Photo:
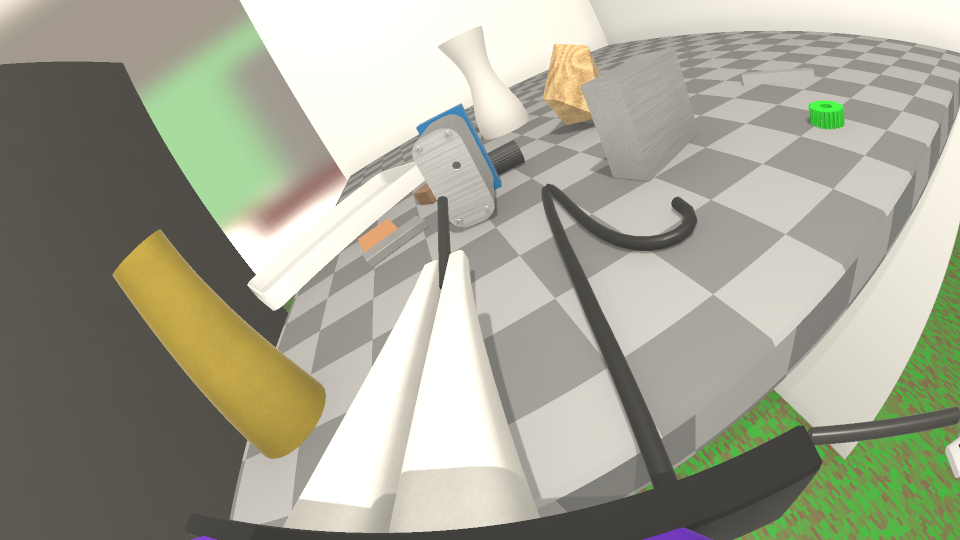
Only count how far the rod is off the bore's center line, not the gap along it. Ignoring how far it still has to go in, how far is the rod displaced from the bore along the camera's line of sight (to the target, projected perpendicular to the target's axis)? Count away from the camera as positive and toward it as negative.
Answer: -5 mm

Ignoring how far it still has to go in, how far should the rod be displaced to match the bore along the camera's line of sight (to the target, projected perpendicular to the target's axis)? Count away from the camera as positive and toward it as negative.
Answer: +5 mm

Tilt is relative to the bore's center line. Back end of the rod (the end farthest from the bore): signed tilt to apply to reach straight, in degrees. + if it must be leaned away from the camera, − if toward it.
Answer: -12.2°

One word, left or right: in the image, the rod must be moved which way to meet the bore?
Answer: right

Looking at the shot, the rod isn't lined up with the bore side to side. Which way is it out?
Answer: Left

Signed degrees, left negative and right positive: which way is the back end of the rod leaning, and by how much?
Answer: +10.2°

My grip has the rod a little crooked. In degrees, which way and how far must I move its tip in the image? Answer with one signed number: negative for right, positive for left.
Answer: -10.2°
